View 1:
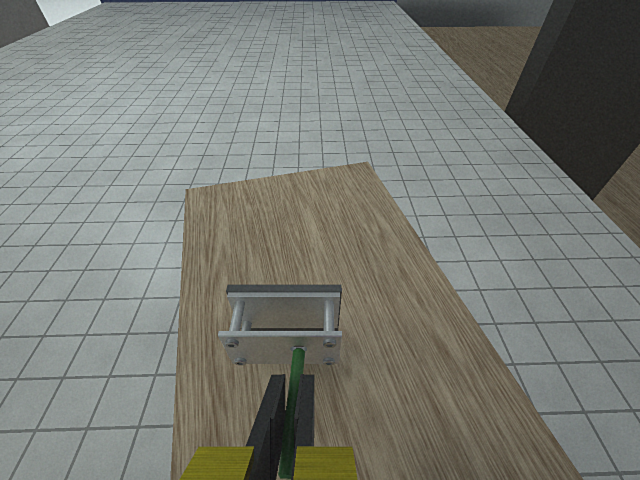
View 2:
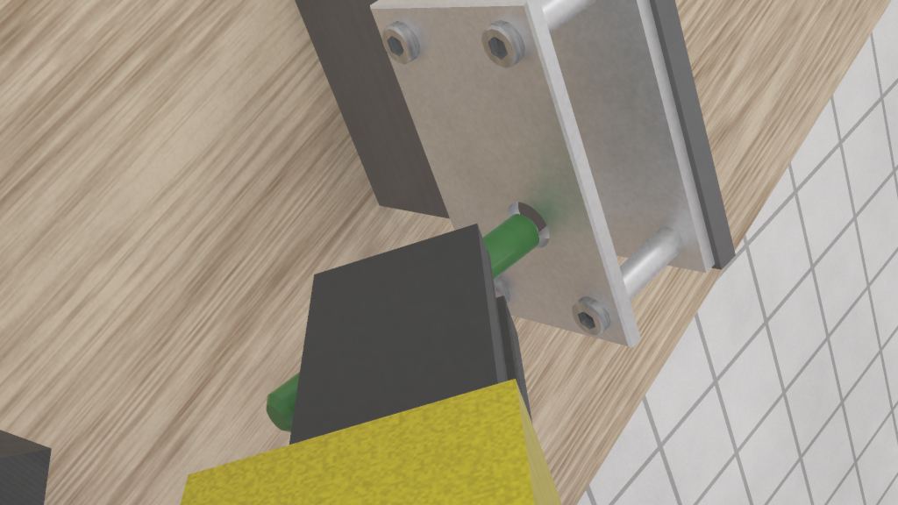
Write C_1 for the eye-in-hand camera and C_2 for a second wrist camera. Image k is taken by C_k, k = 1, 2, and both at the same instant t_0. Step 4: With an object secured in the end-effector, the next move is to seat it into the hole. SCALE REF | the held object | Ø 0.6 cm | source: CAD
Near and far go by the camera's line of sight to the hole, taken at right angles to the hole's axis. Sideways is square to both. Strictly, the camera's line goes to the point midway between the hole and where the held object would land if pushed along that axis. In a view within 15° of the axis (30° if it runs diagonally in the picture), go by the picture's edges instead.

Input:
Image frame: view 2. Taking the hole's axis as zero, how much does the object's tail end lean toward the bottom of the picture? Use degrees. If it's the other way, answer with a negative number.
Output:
-3
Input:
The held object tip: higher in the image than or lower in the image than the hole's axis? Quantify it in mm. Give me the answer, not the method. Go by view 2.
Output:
0 mm
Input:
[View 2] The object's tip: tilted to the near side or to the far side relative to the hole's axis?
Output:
far side
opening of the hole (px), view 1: (298, 349)
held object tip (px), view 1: (299, 349)
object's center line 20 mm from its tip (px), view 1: (294, 393)
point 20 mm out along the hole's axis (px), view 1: (296, 393)
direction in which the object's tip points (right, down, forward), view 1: [0.06, -0.73, 0.68]
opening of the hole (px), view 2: (528, 225)
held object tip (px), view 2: (528, 228)
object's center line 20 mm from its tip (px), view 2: (437, 296)
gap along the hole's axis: 0 mm
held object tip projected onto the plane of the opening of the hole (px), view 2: (529, 227)
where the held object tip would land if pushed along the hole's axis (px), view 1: (299, 349)
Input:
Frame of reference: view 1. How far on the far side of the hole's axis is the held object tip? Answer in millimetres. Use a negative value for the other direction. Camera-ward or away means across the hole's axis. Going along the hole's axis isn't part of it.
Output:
0
